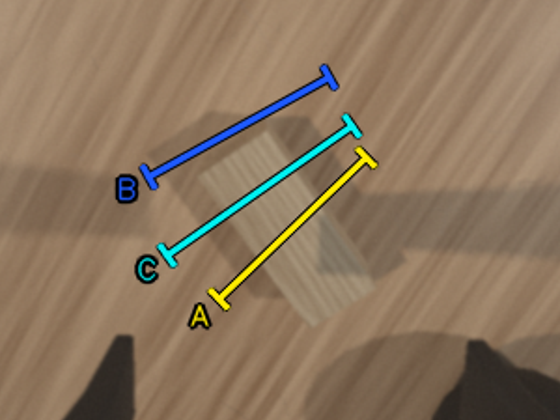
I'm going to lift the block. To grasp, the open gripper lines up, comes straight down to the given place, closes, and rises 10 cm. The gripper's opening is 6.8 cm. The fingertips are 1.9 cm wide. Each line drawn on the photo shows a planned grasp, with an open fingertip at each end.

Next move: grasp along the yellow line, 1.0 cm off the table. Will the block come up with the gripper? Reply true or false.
true
